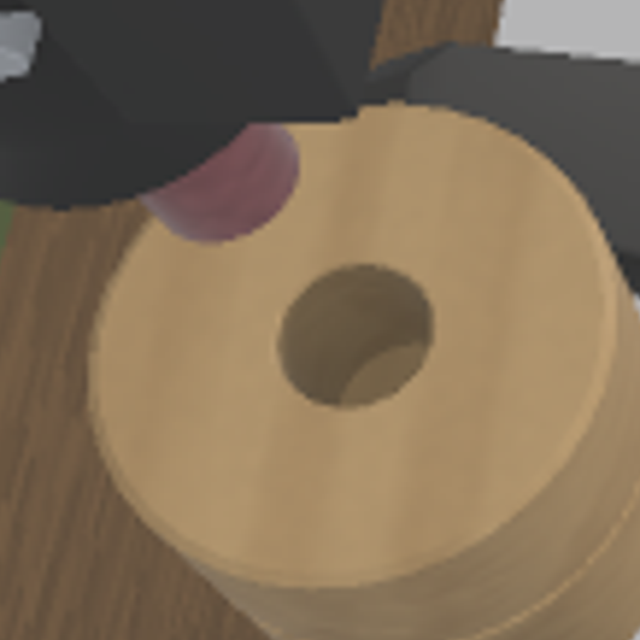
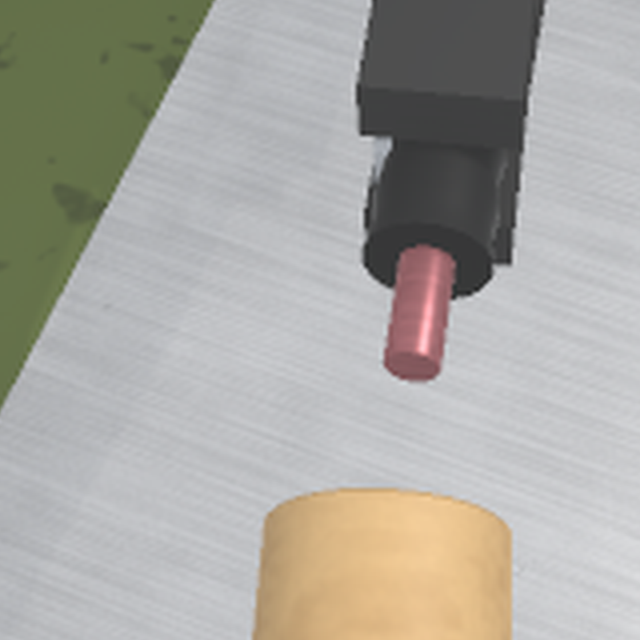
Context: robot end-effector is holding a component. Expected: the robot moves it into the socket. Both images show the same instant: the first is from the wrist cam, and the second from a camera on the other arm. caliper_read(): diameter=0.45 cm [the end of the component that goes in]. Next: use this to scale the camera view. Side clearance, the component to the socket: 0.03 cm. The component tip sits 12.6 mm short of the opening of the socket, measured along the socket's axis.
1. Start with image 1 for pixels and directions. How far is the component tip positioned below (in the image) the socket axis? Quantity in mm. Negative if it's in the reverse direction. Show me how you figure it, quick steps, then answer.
Leading end at x=228, y=180, socket at x=354, y=334
Gap along the axis ≈ 12.6 mm
Pushed straight in, it lands at x=318, y=302
Its miss has a component of 31.2 px toward the top of the picture
Scale that way ≈ 28.45 px/mm
Offset = 31.2 / 28.45 = 1.1 mm
Answer: -1.1
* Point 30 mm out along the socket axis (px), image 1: x=114, y=4
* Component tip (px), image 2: x=411, y=367
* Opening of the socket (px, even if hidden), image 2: x=387, y=526
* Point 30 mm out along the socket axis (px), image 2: x=406, y=160
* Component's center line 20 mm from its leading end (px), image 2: x=442, y=162
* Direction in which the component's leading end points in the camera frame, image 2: [-0.14, 0.77, -0.62]
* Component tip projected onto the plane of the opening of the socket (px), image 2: x=404, y=533
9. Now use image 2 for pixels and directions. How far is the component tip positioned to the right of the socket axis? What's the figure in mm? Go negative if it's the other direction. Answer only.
1.2
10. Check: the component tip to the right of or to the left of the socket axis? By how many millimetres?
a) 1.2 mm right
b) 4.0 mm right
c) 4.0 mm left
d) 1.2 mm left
a
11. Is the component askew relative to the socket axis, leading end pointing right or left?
Left
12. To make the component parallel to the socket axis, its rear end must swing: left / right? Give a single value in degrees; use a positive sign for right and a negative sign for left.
-5
